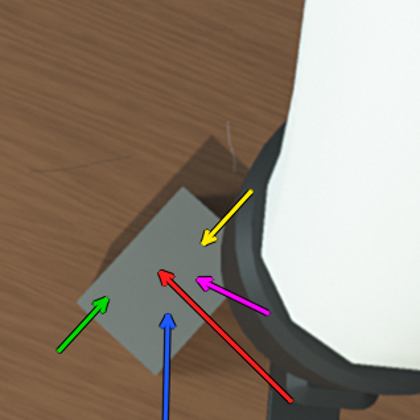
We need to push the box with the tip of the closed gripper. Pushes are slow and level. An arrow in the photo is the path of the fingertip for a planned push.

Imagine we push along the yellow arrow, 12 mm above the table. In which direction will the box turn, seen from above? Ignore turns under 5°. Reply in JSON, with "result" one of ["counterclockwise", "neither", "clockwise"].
{"result": "neither"}
